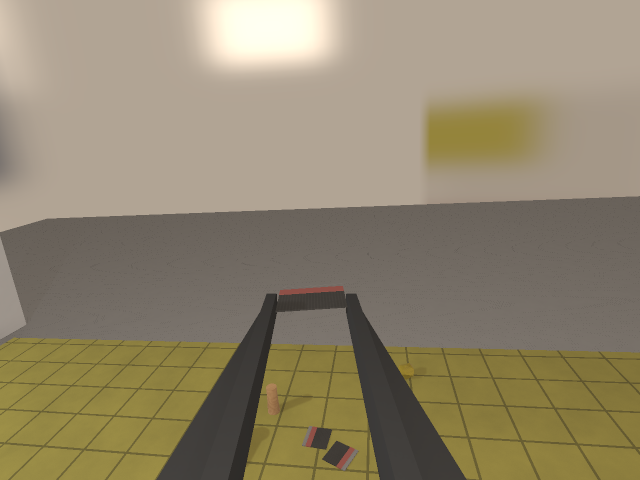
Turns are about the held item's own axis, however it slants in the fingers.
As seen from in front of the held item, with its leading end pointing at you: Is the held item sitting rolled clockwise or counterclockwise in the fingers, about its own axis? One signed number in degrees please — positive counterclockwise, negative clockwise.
-4

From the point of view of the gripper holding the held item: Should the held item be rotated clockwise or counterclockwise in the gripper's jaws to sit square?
clockwise

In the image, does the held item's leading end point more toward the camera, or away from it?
away
